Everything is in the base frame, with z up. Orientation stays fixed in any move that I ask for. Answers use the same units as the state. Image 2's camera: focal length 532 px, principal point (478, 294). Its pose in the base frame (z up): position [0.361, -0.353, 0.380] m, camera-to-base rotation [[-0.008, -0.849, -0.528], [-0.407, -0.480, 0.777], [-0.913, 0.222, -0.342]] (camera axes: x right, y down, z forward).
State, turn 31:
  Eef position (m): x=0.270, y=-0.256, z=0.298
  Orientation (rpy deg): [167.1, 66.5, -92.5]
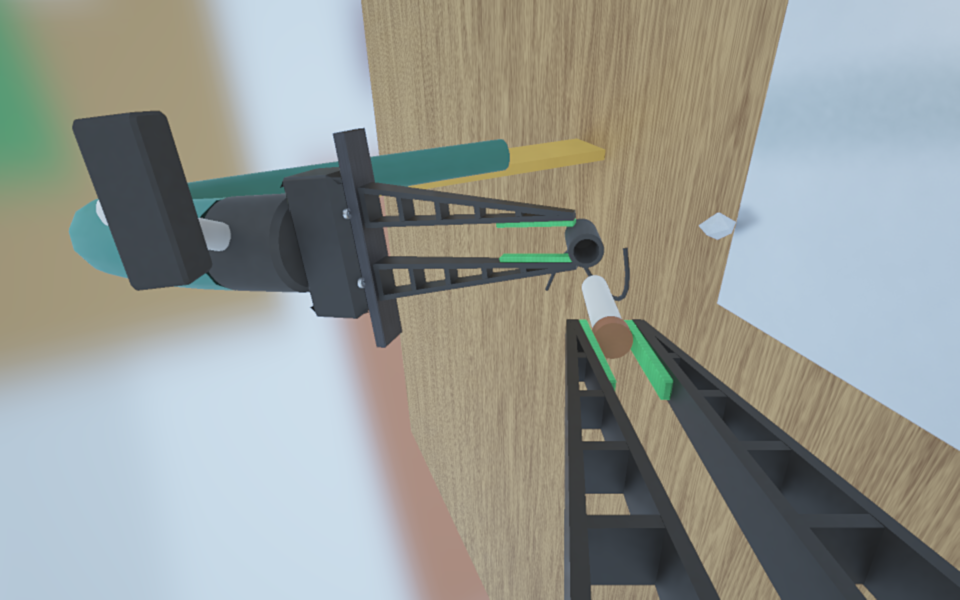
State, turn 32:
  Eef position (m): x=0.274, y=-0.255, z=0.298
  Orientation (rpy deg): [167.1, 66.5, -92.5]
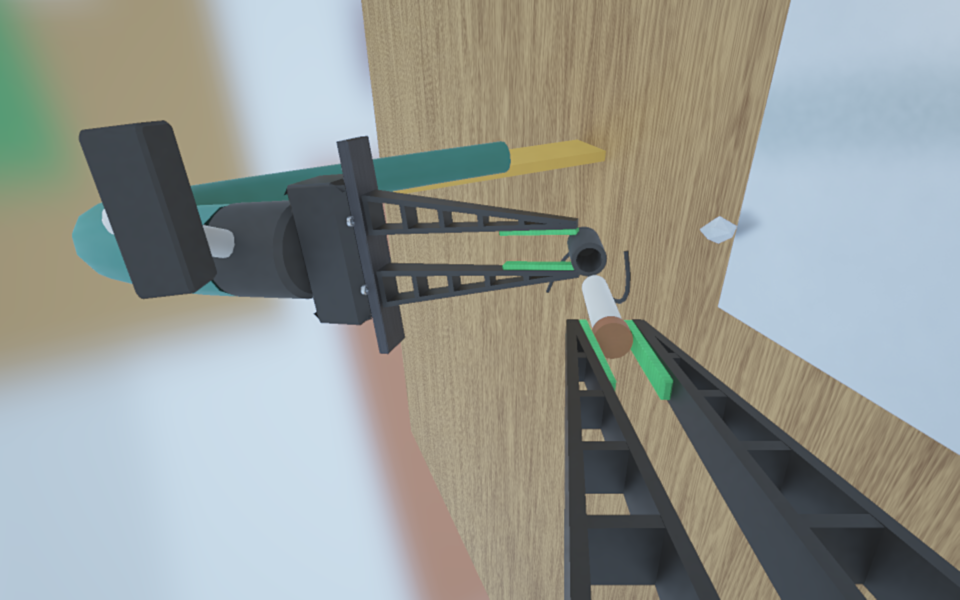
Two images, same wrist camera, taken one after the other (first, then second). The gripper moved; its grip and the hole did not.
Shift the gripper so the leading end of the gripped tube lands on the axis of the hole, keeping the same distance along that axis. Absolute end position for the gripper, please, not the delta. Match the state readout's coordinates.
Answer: x=0.276, y=-0.255, z=0.297
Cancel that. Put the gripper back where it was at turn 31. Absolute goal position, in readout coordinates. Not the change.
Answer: x=0.270, y=-0.256, z=0.298
